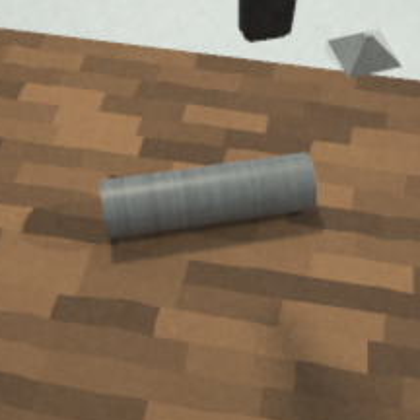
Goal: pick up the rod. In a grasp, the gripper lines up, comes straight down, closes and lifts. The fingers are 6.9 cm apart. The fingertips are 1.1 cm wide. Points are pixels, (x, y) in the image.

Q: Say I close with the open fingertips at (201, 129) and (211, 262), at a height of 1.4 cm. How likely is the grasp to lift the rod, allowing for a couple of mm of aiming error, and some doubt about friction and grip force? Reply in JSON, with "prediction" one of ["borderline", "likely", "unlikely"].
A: {"prediction": "borderline"}
